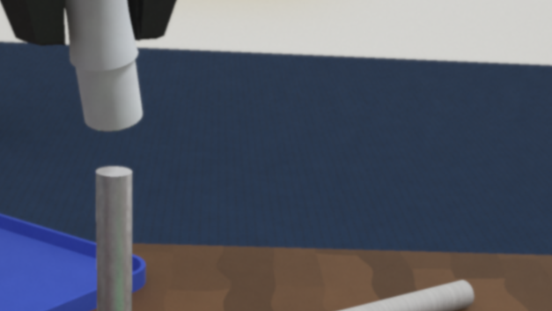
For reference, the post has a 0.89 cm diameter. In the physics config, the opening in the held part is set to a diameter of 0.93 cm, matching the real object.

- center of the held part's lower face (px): (113, 117)
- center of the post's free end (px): (113, 171)
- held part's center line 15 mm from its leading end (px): (104, 61)
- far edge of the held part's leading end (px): (112, 104)
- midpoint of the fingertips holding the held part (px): (91, 40)
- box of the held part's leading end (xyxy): [85, 104, 142, 131]
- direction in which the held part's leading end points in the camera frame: [0.04, 0.81, 0.58]
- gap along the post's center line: 14 mm
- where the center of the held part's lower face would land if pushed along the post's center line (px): (114, 171)
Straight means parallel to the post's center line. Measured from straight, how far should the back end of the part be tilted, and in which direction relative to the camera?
14.6°, away from the camera
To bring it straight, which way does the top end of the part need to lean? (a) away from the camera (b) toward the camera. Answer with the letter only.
a
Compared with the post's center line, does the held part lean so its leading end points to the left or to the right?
right
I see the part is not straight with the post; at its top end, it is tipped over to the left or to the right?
It is tipped to the left.
